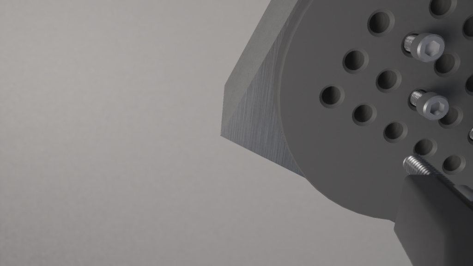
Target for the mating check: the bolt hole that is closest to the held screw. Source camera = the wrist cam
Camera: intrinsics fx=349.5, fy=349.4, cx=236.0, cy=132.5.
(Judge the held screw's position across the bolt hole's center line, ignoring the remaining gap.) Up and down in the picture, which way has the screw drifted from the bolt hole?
Down
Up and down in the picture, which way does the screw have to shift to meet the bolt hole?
Up
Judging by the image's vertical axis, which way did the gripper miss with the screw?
Down
